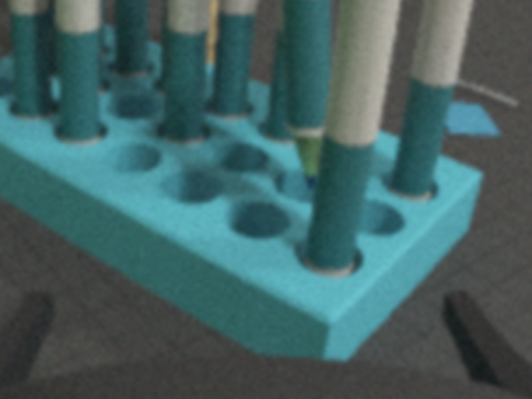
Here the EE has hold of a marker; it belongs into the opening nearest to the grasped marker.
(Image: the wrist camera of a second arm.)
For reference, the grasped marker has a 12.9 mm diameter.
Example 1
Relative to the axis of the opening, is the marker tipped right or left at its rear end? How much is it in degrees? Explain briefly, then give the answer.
Bottom at [310, 187]
50 mm back along its center line: [306, 23]
If it were straight, that would be at [332, 27]
The difference has a component of 26.1 px left
At about 3.78 px/mm, that's 26.1 / 3.78 = 6.9 mm
Its rear end leans asin(6.9 / 50) = 8° that way, so its bottom points right
=> Left, 8 degrees
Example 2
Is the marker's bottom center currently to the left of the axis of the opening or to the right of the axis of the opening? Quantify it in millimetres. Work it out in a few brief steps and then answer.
Bottom at [310, 187], opening at [304, 185]
Gap along the axis ≈ 2.0 mm
Pushed straight in, it lands at [309, 193]
Its miss has a component of 5.8 px right
Scale that way ≈ 3.37 px/mm
Offset = 5.8 / 3.37 = 1.7 mm
=> Right, 1.7 mm
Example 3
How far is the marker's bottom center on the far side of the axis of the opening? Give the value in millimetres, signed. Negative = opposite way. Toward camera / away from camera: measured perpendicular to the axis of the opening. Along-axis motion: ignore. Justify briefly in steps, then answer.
Bottom at [310, 187], opening at [304, 185]
Gap along the axis ≈ 2.0 mm
Pushed straight in, it lands at [309, 193]
Its miss has a component of 6.4 px to the near side
Scale that way ≈ 1.8 px/mm
Offset = 6.4 / 1.8 = 3.6 mm
=> -3.6
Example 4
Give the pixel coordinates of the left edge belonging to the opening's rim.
[273, 181]
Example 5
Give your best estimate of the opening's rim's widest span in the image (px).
62 px
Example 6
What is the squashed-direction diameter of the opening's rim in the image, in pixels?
33 px
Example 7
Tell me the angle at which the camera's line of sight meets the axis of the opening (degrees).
58 degrees
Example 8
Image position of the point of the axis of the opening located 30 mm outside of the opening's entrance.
[316, 95]
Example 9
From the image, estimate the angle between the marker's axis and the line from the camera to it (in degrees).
61 degrees
